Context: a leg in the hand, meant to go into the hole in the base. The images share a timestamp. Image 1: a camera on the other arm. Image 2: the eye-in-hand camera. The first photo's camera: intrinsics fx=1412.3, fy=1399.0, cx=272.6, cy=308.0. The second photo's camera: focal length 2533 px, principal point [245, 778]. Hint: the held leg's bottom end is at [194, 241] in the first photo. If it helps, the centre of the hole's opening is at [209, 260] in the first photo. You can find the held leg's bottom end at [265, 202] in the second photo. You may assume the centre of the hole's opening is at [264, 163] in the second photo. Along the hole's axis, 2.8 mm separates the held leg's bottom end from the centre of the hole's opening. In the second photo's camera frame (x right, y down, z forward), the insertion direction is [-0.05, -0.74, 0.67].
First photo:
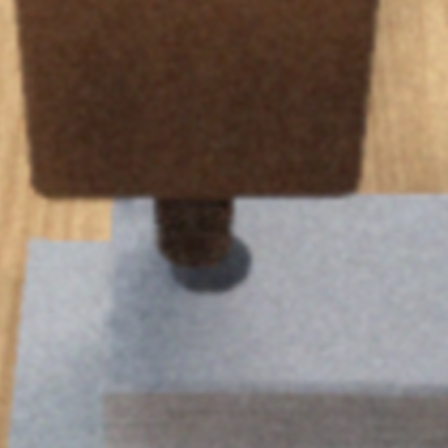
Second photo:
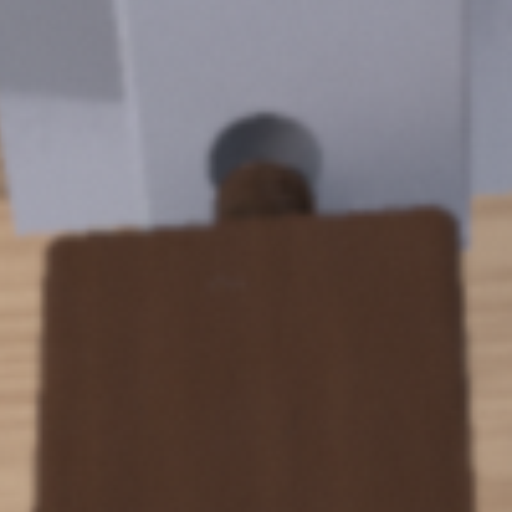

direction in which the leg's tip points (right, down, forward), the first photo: [-0.05, 0.62, 0.78]
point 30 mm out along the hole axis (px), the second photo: [290, 421]
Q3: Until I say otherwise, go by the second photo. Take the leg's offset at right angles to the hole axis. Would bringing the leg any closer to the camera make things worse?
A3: No
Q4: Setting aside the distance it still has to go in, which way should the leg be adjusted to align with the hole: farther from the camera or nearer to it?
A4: Nearer
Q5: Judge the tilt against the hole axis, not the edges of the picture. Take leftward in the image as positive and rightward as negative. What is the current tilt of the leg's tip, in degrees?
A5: -3.0°
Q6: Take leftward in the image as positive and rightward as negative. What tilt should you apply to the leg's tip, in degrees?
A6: 3.0°
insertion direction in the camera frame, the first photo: [-0.05, 0.58, 0.81]
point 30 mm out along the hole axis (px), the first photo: [212, 48]
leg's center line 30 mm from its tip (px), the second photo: [267, 468]
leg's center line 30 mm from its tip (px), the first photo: [195, 8]
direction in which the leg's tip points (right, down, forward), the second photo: [0.00, -0.75, 0.67]
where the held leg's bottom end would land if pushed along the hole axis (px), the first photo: [194, 258]
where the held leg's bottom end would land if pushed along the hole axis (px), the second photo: [263, 180]
